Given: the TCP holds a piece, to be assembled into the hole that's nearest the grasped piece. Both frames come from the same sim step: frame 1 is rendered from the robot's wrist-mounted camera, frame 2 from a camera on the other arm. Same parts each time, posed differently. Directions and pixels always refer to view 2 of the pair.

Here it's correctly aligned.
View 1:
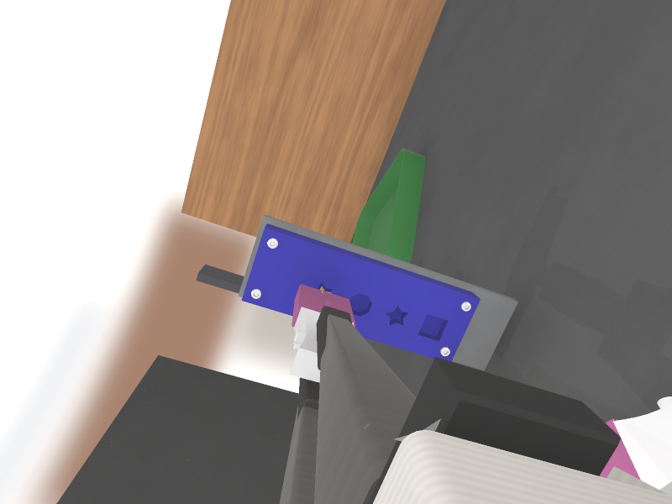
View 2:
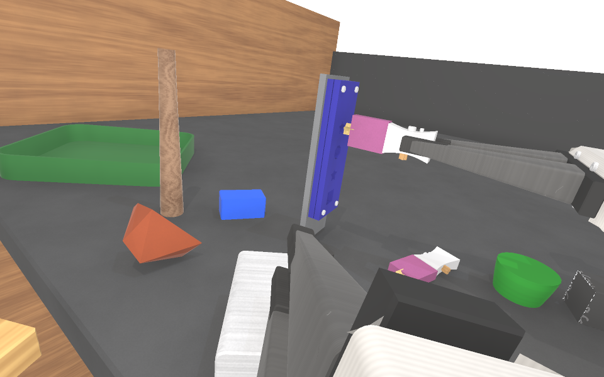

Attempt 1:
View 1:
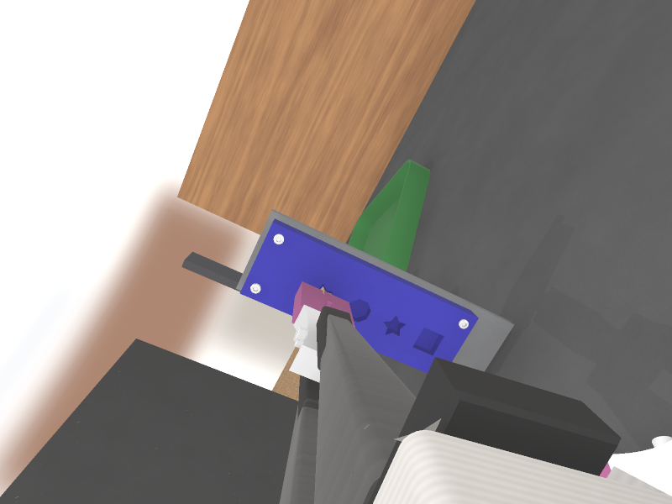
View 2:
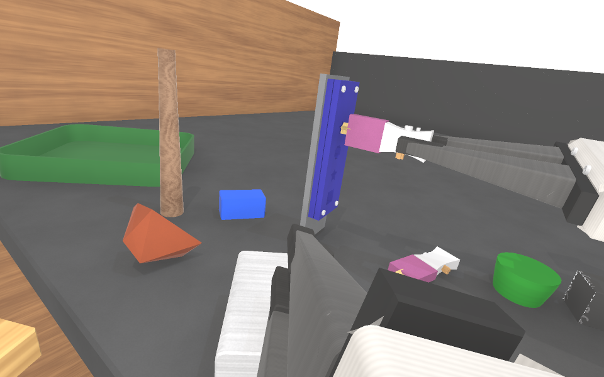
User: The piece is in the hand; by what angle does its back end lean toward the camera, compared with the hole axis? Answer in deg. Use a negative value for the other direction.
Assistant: 0.0
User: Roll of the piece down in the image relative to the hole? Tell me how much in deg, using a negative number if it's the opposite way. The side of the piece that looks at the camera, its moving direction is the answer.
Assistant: 0.0
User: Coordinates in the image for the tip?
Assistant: (342, 128)
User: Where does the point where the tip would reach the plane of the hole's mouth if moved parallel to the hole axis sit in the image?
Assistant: (341, 127)
